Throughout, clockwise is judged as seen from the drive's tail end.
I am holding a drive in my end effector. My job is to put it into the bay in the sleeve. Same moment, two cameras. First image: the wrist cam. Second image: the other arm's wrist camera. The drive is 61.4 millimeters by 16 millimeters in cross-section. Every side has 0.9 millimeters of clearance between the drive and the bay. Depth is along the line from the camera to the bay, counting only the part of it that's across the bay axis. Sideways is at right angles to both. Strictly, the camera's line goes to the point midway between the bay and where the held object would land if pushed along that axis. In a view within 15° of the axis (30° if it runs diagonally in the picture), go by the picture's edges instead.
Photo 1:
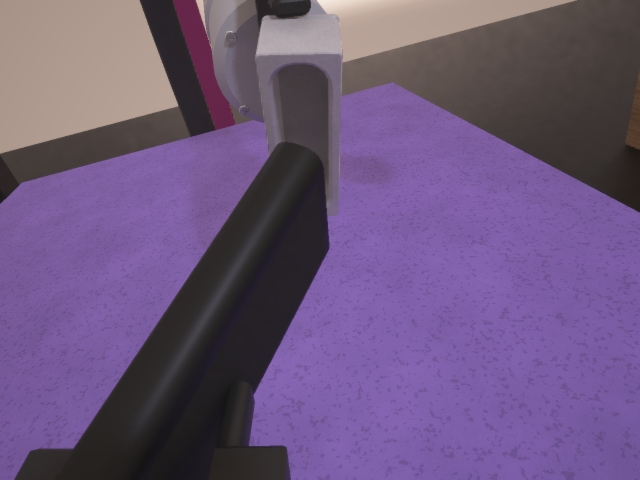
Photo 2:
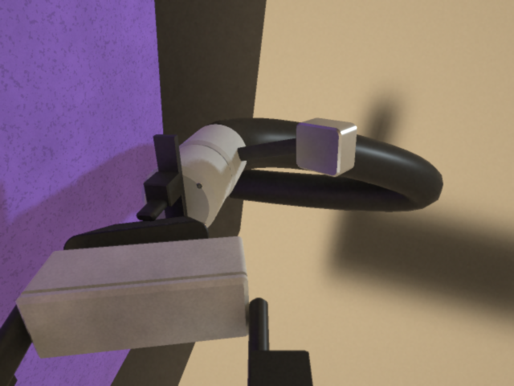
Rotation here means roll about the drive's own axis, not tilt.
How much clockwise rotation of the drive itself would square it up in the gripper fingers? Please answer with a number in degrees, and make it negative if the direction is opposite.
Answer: 2.4
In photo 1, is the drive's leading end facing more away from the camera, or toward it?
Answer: Away
